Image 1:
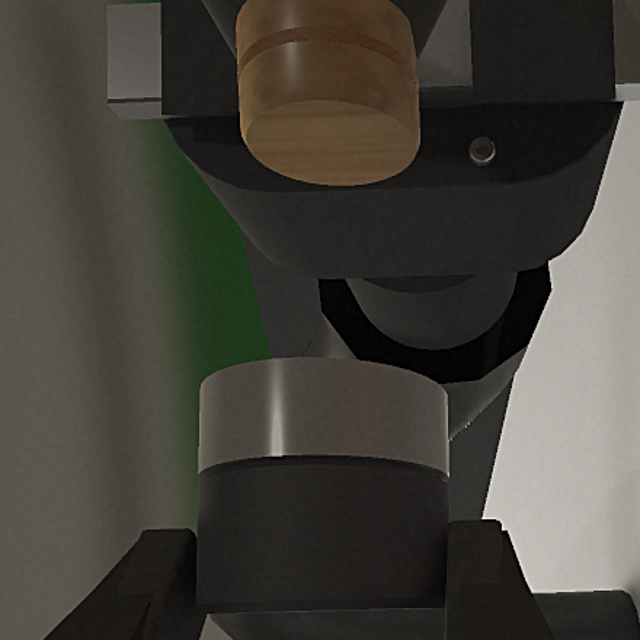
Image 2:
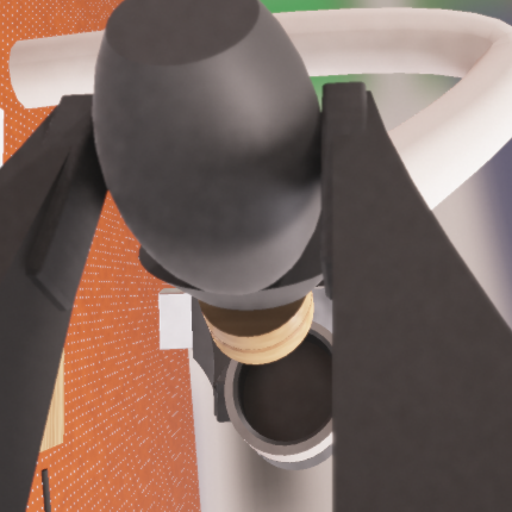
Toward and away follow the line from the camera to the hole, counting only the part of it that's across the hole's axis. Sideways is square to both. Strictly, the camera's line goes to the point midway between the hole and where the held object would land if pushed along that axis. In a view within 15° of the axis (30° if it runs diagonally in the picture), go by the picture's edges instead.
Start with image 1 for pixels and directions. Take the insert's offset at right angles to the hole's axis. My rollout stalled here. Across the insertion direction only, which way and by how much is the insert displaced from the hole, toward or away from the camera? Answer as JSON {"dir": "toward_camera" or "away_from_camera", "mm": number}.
{"dir": "toward_camera", "mm": 6.1}

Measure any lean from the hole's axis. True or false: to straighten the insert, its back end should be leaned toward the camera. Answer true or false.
false

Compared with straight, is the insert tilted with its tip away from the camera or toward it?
It's tilted with its tip away from the camera.

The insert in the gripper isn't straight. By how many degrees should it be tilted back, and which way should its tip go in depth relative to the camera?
7.7°, tip toward the camera

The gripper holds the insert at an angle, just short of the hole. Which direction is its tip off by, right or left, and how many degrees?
Right, 2.4 degrees

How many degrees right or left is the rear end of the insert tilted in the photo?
2.4° left.
